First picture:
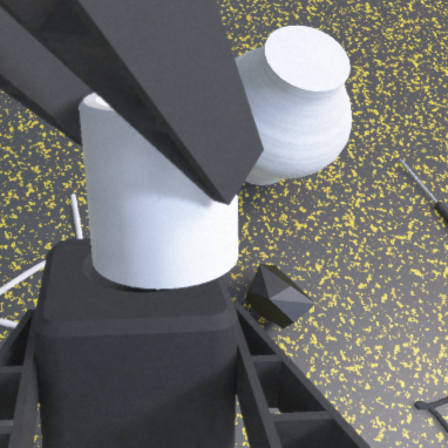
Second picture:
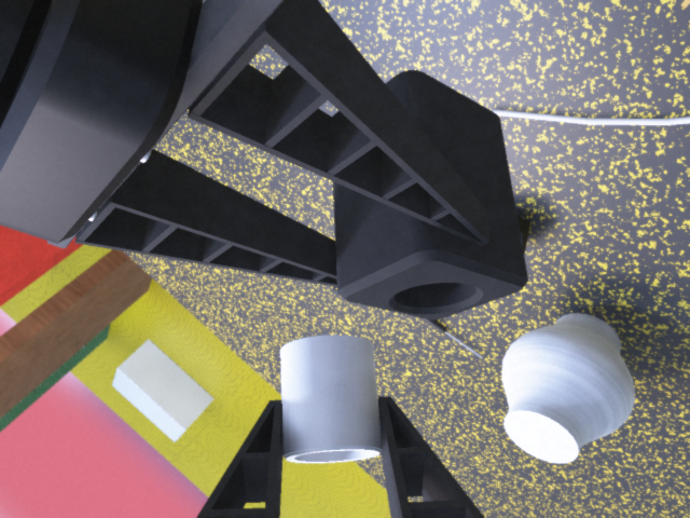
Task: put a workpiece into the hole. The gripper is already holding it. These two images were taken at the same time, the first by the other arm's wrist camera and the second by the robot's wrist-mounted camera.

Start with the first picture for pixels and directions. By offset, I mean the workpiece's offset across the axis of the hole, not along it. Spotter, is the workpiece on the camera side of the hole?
Yes
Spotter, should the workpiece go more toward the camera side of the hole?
No
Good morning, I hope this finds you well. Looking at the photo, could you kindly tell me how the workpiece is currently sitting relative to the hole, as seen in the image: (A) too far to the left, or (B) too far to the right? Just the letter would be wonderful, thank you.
B
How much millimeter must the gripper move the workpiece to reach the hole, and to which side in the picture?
4 mm to the left
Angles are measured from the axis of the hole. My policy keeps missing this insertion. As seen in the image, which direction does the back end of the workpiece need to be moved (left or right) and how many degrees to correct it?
Right, 2 degrees
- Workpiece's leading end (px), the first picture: (164, 254)
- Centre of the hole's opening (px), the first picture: (144, 263)
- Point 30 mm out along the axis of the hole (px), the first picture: (141, 154)
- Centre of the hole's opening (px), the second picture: (435, 299)
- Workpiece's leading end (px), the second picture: (327, 349)
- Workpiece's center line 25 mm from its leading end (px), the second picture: (332, 438)
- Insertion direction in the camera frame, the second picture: [-0.04, -0.92, 0.38]
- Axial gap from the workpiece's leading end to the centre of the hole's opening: 24 mm
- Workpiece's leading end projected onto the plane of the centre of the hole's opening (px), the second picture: (324, 273)
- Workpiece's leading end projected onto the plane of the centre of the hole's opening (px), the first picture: (166, 366)
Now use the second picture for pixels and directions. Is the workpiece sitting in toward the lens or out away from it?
in
